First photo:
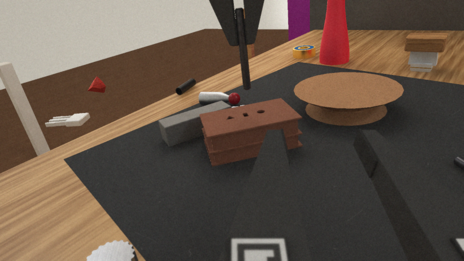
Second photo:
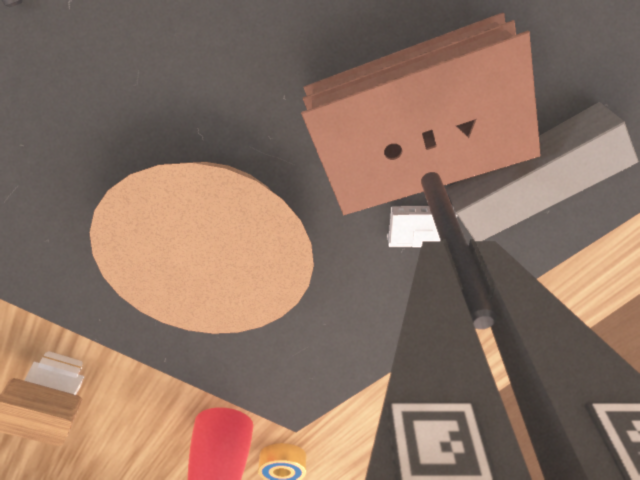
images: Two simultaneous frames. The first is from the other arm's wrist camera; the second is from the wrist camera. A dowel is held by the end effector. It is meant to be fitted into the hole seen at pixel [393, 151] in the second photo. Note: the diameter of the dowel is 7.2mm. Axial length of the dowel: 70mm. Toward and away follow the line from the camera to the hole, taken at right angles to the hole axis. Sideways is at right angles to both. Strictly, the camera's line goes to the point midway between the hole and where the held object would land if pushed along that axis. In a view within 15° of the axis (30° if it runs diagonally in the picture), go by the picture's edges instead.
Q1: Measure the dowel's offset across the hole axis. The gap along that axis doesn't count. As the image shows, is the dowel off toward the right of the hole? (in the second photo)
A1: Yes
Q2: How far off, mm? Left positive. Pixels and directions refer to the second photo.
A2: -10 mm
